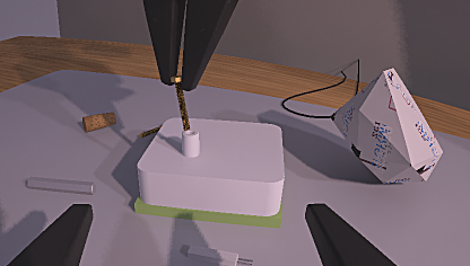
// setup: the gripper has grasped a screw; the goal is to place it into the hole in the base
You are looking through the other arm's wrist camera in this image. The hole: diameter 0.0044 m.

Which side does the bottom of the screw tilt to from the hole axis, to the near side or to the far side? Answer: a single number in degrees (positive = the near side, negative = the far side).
+8

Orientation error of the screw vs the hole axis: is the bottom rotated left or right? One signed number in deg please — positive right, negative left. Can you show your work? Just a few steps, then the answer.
Bottom at (187, 129)
30 mm back along its center line: (177, 77)
If it were straight, that would be at (186, 78)
The difference has a component of 9.1 px left
At about 1.86 px/mm, that's 9.1 / 1.86 = 4.9 mm
Its top leans asin(4.9 / 30) = 9° that way, so its bottom points right
Final answer: +9

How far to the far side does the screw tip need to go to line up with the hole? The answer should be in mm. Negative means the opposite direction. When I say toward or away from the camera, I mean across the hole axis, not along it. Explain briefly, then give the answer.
Bottom at (187, 129), hole at (190, 132)
Gap along the axis ≈ 3.6 mm
Pushed straight in, it lands at (187, 135)
Its miss has a component of 2.9 px to the near side
Scale that way ≈ 0.72 px/mm
Offset = 2.9 / 0.72 = 4.0 mm
Final answer: +4.0

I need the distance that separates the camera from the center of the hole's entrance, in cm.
21.0 cm
